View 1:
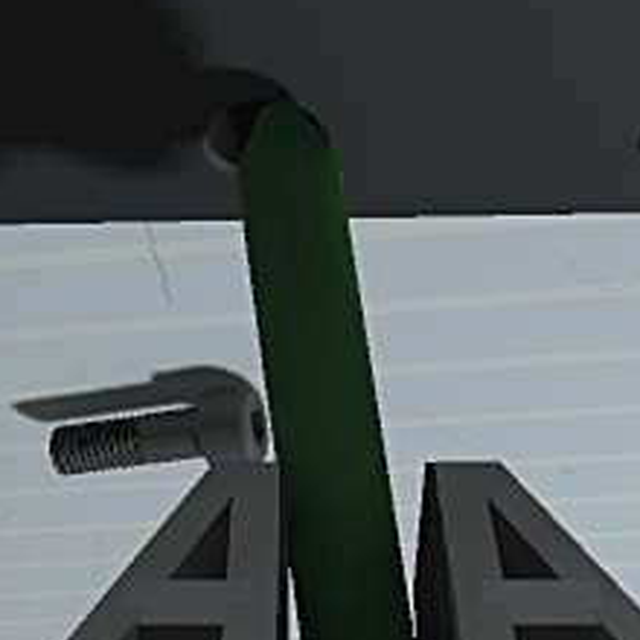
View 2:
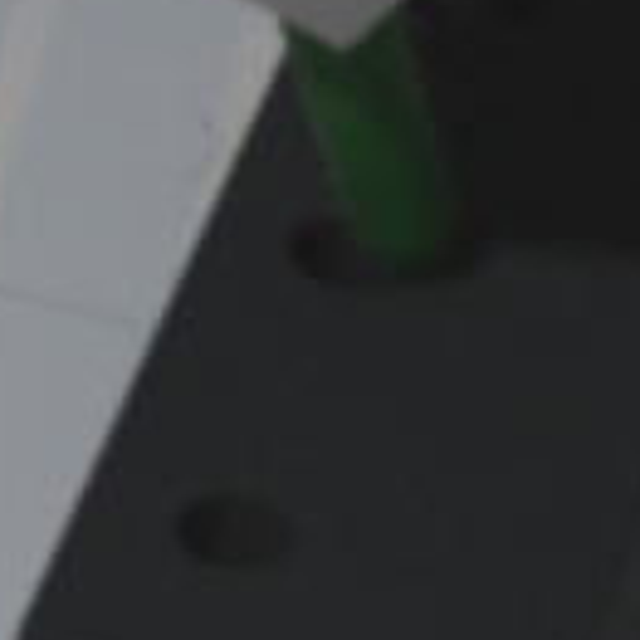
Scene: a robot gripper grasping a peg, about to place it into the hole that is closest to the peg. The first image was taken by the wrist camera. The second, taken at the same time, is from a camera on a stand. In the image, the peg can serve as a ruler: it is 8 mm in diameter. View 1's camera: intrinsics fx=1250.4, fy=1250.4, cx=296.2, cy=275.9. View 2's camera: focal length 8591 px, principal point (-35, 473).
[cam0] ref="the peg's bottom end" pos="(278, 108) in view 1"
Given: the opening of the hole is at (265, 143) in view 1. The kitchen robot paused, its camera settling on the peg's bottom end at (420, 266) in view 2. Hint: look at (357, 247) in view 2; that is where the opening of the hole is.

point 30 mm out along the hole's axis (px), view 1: (259, 484)
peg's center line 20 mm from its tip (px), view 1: (315, 359)
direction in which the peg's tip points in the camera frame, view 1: [-0.14, -0.96, 0.24]
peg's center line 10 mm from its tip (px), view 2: (385, 161)
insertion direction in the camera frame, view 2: [-0.07, 0.78, 0.62]
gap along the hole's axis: 1 mm
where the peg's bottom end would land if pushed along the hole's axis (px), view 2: (419, 273)
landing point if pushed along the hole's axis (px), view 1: (278, 102)
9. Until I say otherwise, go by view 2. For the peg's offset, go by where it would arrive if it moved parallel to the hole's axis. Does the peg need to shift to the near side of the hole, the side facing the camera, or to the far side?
far
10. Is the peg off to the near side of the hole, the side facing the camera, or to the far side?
near
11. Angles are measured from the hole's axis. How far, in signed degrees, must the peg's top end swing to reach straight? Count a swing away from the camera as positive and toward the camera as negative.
+4.6°
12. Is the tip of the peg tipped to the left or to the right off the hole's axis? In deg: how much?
20.1° right
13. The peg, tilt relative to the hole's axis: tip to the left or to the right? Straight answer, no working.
right
